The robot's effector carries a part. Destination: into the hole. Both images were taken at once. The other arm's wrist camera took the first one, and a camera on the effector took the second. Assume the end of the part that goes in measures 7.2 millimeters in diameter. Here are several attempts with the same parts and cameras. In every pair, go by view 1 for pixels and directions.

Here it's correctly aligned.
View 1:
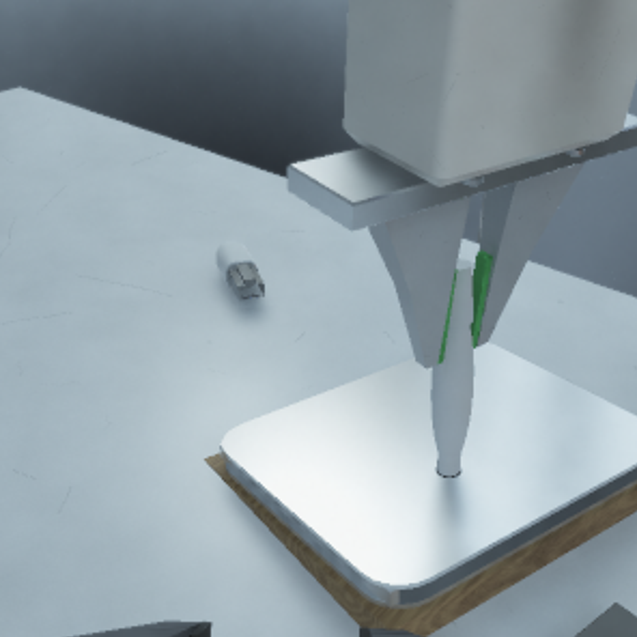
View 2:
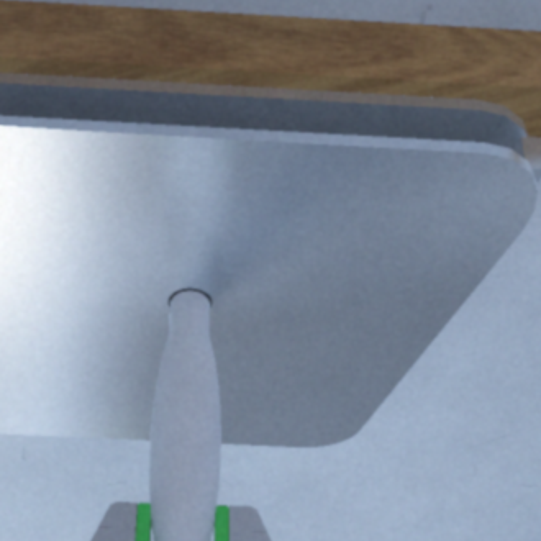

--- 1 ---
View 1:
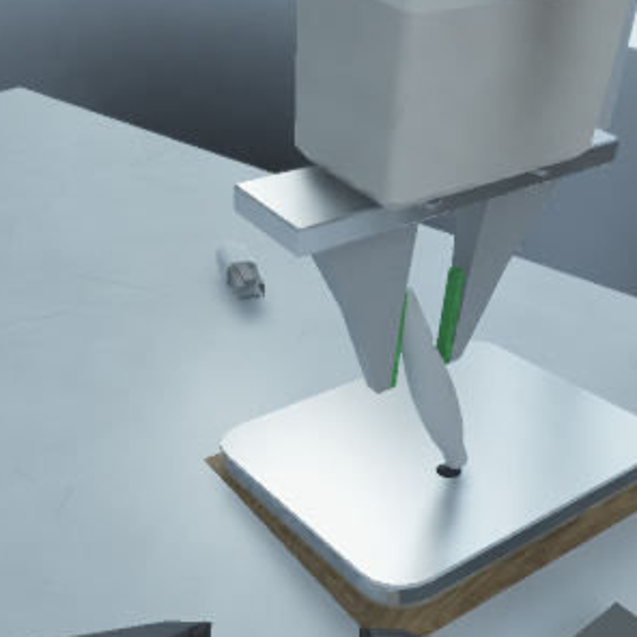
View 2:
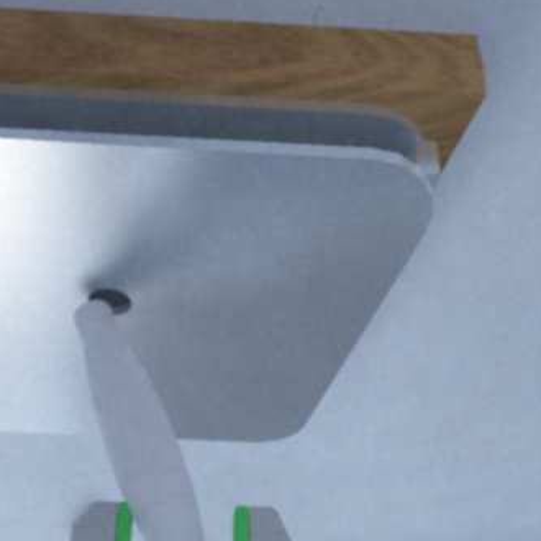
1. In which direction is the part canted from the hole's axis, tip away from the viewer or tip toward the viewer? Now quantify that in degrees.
Away, 17°

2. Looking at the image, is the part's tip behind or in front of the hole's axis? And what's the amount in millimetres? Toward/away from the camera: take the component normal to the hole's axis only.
Behind, 2.1 mm

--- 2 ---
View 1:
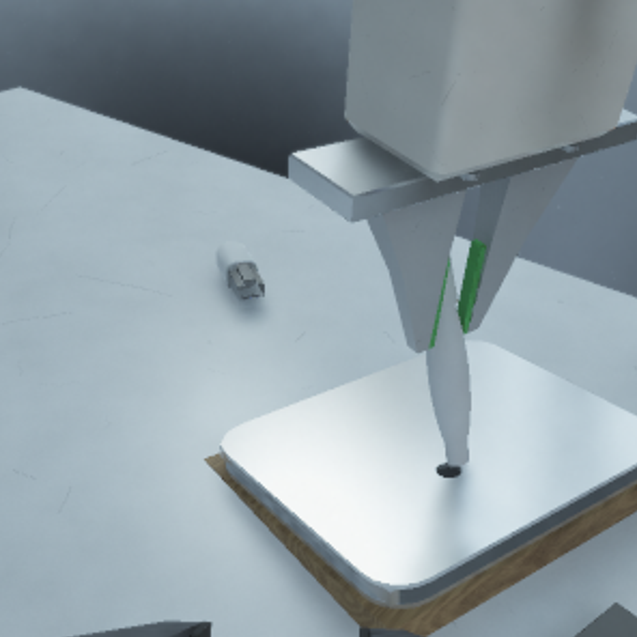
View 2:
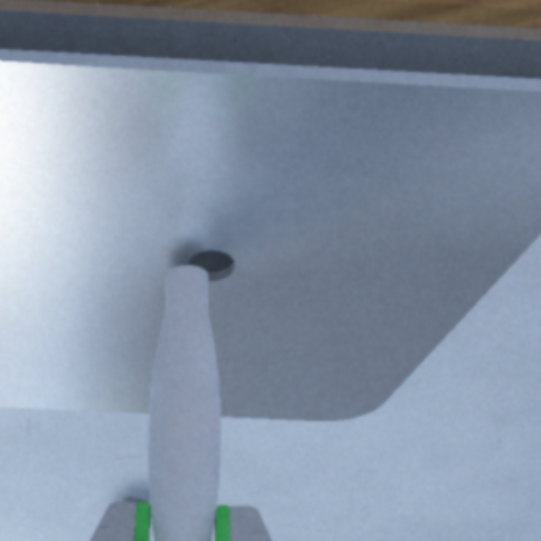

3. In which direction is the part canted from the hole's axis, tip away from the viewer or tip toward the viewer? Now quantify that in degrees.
Toward, 7°

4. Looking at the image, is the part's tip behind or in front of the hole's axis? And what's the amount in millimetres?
Behind, 2.9 mm

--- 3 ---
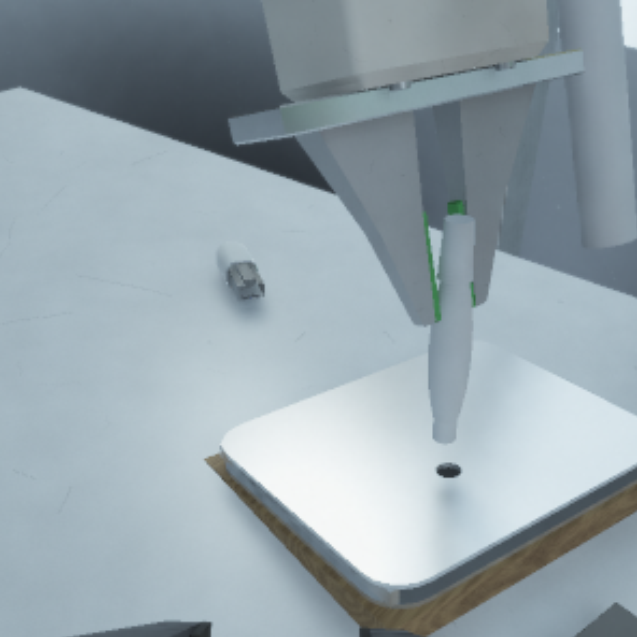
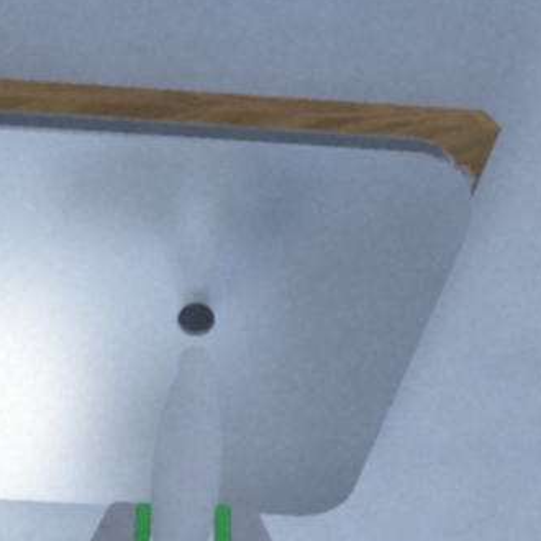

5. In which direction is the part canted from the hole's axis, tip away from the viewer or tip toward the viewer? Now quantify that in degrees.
Toward, 2°

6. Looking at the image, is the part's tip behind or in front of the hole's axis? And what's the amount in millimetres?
Behind, 1.7 mm

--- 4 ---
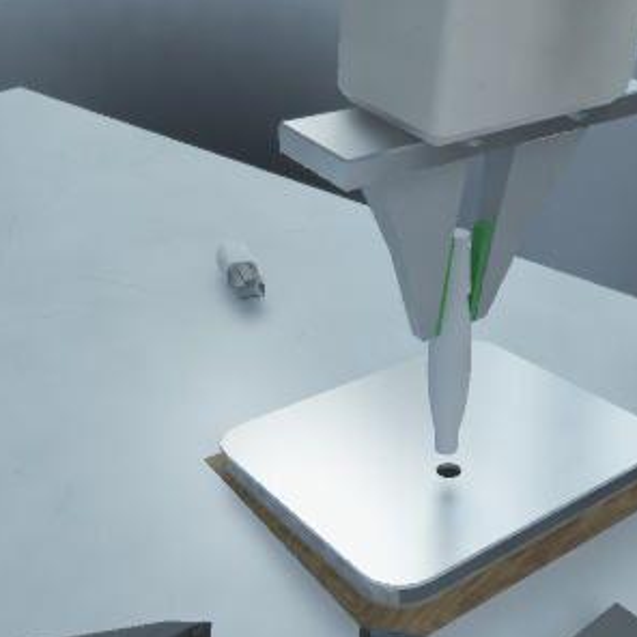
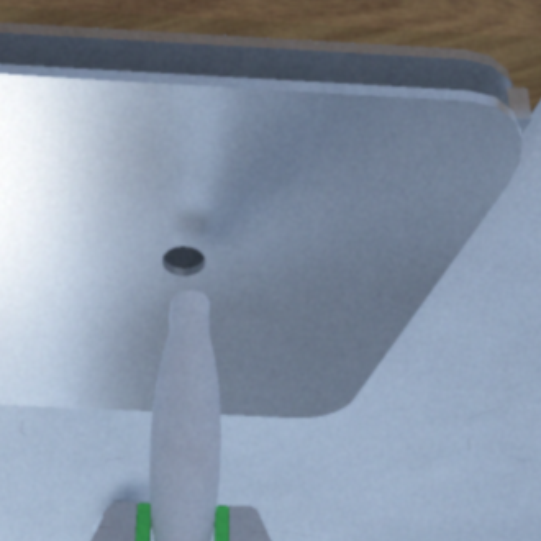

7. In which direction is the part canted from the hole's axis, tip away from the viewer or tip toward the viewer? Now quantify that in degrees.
0°

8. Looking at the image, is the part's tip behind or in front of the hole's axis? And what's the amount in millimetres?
In front, 1.0 mm

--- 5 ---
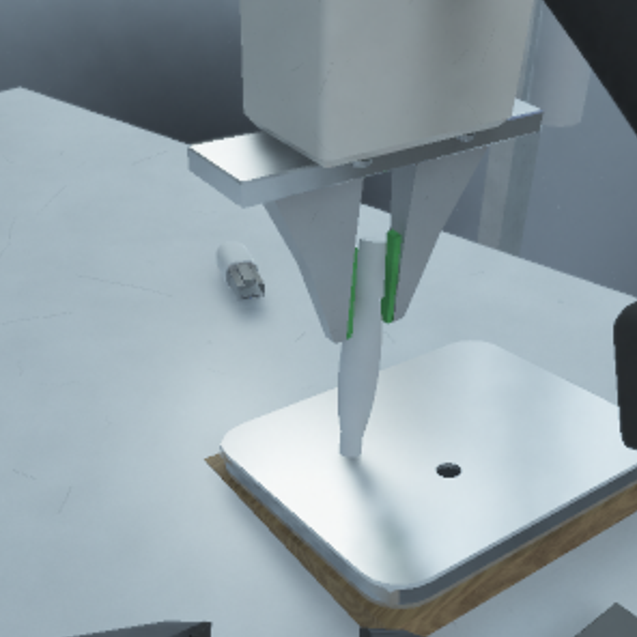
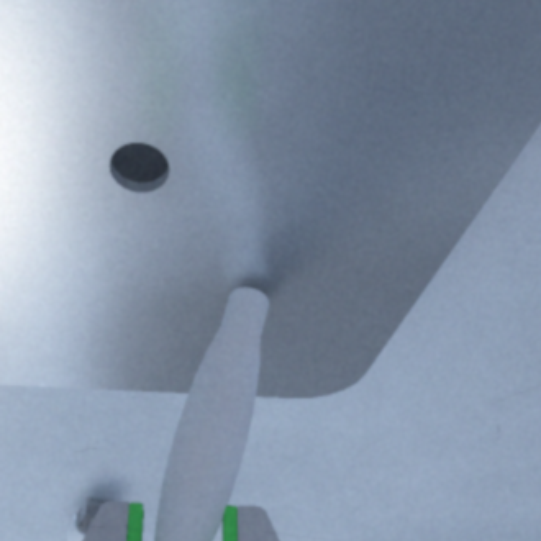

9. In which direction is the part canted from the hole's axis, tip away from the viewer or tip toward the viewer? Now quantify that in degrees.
Toward, 12°

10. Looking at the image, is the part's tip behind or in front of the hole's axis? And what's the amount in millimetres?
Behind, 8.1 mm
